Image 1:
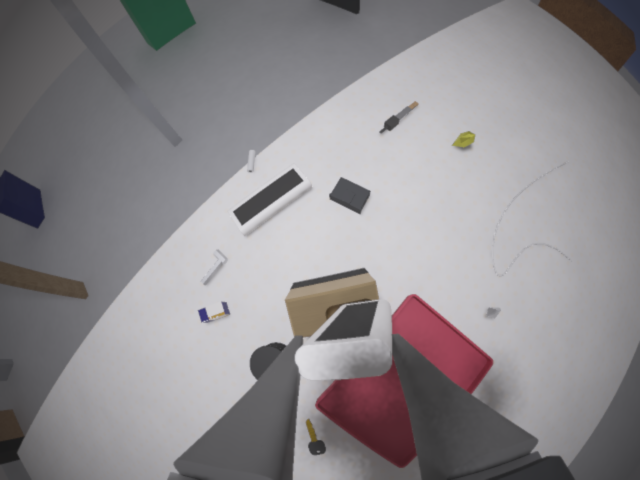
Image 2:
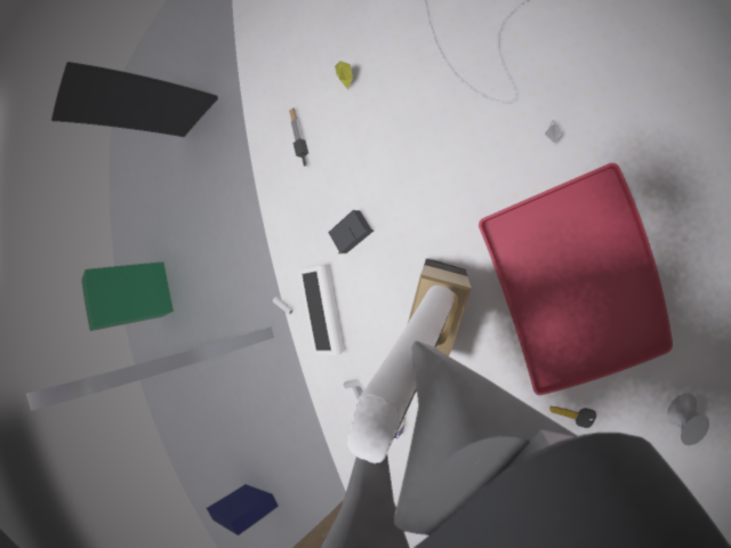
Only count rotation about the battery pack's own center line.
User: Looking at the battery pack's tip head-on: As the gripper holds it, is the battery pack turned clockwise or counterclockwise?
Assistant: Clockwise
